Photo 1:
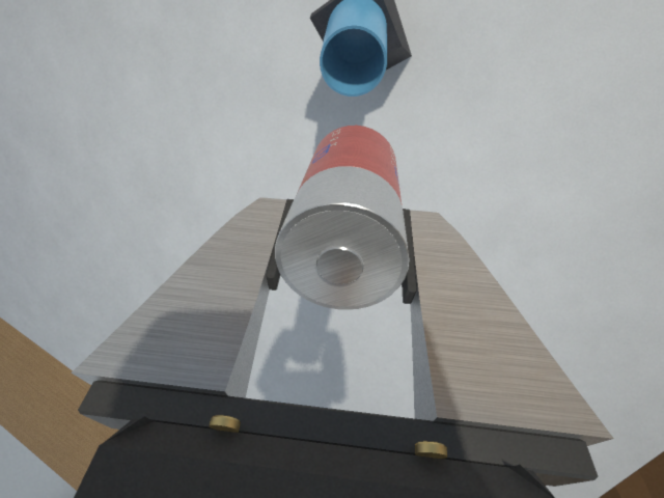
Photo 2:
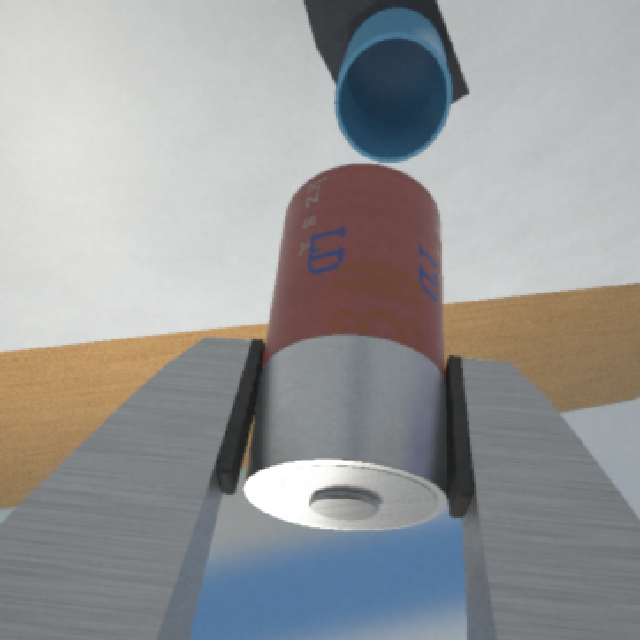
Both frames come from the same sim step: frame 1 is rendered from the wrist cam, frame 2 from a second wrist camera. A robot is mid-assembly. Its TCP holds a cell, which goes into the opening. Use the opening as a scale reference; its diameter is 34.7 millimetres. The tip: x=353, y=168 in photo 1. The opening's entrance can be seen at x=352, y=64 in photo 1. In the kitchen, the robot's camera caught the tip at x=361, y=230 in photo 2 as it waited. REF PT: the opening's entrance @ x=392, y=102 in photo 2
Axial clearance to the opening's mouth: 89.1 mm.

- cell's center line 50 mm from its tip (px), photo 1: x=343, y=238
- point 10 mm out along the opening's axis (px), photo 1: x=351, y=72
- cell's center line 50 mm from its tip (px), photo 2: x=348, y=441
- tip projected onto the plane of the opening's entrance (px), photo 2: x=375, y=106
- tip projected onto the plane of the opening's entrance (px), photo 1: x=362, y=61

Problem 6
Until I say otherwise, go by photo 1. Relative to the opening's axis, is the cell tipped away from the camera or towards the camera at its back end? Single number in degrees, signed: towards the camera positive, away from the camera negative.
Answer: 18

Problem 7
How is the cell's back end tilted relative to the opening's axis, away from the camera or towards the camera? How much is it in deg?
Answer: towards, 18 deg

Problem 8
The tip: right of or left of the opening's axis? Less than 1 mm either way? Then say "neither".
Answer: right

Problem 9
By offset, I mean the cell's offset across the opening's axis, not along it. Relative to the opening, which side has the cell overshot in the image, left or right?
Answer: Right

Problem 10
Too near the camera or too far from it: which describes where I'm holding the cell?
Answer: Too near the camera.

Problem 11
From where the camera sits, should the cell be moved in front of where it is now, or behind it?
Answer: behind

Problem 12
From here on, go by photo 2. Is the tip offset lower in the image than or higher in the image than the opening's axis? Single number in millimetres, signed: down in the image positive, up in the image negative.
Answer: 1.2

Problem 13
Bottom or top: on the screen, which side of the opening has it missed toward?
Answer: bottom

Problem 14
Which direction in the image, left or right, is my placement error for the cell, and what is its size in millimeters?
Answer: Left, 5.4 mm

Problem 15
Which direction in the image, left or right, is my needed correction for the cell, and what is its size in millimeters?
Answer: Right, 5.4 mm
